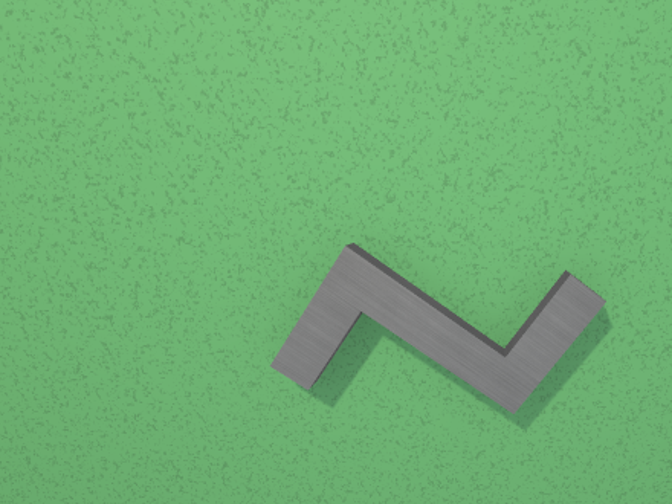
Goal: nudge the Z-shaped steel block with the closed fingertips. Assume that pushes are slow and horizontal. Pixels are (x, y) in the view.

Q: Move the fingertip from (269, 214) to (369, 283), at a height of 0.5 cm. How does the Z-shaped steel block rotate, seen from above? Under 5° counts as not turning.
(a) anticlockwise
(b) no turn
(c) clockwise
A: b
